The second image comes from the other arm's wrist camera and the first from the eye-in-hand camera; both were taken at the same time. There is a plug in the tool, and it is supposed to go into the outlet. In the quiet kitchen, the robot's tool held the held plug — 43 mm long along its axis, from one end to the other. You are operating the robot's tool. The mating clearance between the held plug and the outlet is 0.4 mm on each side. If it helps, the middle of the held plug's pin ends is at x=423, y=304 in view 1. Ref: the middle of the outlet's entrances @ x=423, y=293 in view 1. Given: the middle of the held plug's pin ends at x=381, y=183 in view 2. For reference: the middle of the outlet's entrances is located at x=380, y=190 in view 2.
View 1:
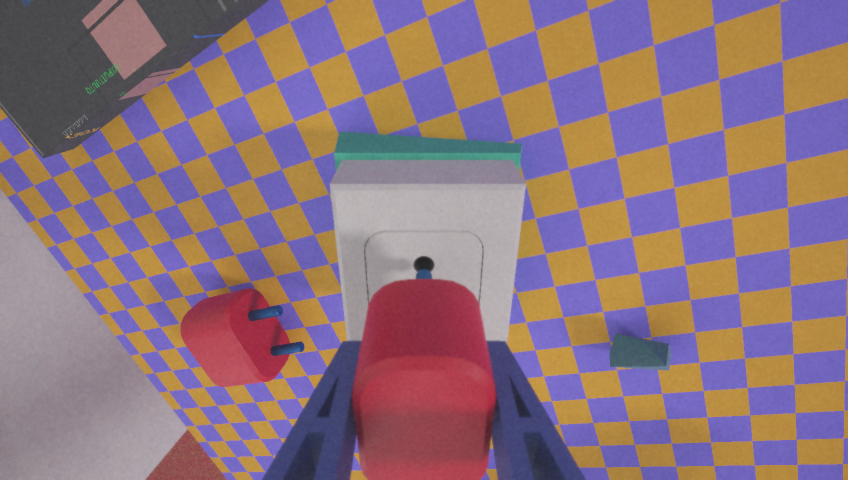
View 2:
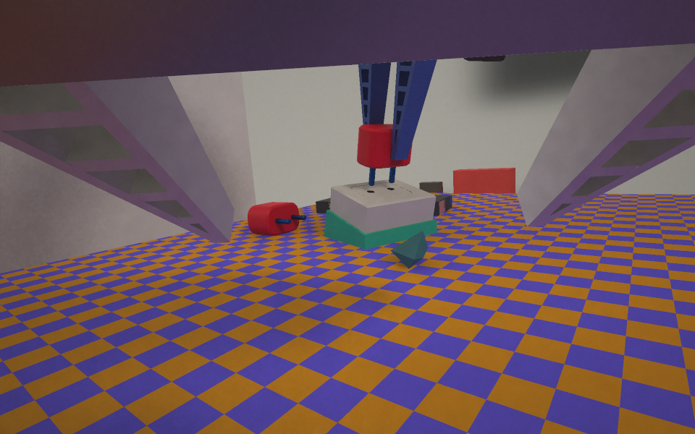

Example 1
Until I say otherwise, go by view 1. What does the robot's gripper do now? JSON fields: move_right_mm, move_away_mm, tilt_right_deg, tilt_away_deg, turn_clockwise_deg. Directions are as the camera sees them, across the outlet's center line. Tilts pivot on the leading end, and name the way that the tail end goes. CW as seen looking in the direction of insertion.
{"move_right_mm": 0.0, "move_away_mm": 0.0, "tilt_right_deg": 0, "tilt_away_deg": 0, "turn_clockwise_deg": 0}

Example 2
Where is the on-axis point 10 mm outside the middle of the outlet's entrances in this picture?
x=423, y=315

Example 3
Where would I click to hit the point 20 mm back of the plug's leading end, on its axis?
x=423, y=355

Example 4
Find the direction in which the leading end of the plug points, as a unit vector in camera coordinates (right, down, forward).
[0.00, -0.48, 0.88]

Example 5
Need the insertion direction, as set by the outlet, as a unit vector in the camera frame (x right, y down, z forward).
[0.00, -0.48, 0.88]

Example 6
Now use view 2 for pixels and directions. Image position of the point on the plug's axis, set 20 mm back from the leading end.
x=383, y=157

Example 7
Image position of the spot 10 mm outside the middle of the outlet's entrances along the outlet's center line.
x=382, y=177

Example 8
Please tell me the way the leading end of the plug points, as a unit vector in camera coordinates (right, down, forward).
[-0.05, 0.93, 0.36]

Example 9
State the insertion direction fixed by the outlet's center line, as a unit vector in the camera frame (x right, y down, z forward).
[-0.06, 0.93, 0.36]

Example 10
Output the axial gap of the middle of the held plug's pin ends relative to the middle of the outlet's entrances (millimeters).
5.2 mm

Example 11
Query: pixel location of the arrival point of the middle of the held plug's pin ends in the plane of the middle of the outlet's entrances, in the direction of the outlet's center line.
x=380, y=190

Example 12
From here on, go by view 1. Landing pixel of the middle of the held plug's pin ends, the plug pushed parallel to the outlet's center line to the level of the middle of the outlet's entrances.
x=423, y=293
